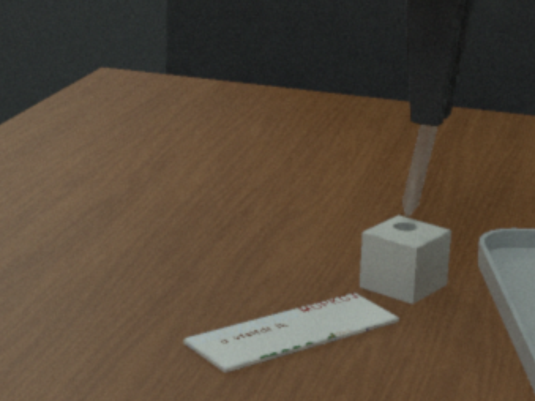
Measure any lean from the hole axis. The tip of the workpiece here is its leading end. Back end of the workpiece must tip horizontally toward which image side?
Left
